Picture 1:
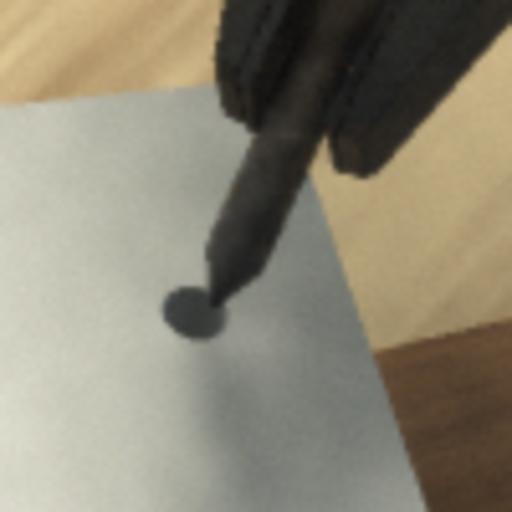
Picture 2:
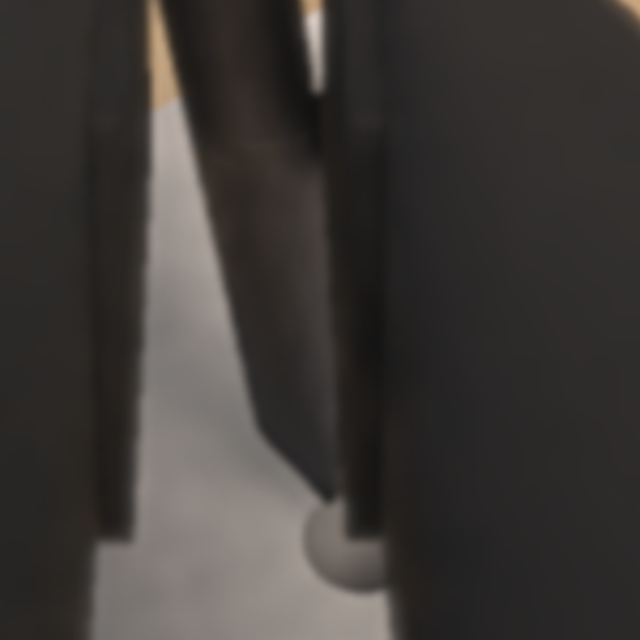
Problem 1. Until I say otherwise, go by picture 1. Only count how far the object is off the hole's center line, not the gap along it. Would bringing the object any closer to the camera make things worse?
Yes

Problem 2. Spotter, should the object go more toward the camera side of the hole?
No

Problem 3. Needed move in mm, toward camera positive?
-1.0 mm

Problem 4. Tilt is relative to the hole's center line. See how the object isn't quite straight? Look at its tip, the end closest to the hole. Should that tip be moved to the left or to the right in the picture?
Right

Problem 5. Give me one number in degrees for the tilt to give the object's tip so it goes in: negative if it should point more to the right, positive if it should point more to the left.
-8°

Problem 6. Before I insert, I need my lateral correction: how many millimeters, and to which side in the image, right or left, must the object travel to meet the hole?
1.5 mm, left

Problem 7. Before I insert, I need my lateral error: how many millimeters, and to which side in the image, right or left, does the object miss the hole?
1.5 mm, right

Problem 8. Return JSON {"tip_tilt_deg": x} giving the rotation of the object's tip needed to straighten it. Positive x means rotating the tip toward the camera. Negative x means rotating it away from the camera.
{"tip_tilt_deg": 2}

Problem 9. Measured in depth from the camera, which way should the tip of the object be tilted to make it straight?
Toward the camera
